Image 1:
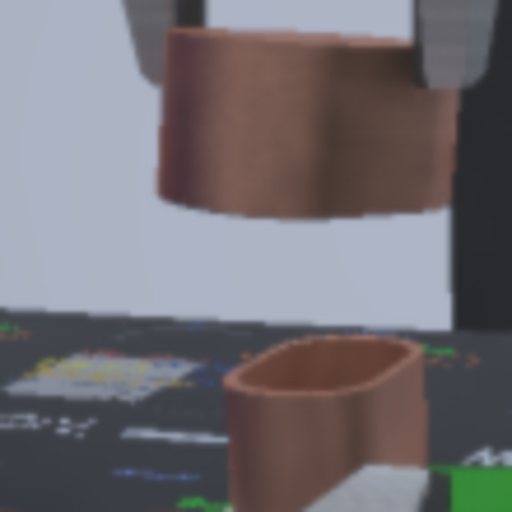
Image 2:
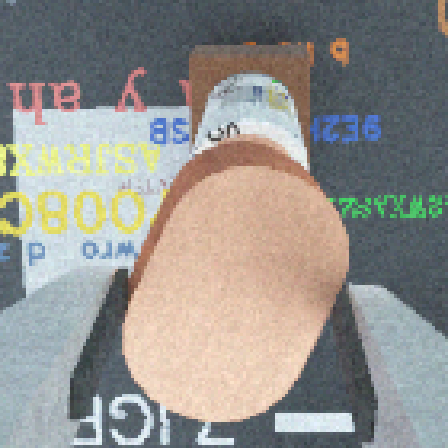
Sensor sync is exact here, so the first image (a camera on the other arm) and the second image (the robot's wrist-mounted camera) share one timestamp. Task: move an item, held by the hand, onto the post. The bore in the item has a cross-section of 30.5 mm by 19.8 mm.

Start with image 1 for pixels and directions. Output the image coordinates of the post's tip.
x=326, y=363
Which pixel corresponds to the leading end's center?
x=306, y=199
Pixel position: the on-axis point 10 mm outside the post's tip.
x=322, y=275
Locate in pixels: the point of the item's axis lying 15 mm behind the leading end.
x=315, y=66
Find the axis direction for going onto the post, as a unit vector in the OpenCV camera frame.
[0.02, 0.99, 0.13]
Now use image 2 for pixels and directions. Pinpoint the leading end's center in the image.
x=227, y=254
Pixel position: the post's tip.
x=247, y=236
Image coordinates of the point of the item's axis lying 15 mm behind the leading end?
x=234, y=288
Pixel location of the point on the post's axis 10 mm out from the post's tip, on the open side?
x=247, y=256
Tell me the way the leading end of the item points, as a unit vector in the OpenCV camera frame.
[-0.07, -0.15, 0.99]
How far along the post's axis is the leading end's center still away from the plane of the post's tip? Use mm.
18 mm
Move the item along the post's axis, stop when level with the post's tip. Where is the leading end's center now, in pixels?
x=230, y=219
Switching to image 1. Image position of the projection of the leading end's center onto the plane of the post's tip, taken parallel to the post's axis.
x=312, y=355
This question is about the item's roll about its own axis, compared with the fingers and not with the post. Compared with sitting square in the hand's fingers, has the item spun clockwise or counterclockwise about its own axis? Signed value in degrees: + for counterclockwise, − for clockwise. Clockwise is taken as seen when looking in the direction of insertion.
-21
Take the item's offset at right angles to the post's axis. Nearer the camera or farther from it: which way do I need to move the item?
Nearer the camera.
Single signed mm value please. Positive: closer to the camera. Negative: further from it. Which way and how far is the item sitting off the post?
-4
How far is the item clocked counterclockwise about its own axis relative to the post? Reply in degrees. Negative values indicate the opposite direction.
-26
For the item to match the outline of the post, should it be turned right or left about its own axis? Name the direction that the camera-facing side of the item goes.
right
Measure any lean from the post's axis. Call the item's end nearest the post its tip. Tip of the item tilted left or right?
Left
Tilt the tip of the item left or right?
Right
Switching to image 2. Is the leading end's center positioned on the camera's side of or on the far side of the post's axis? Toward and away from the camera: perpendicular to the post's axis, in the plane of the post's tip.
camera's side
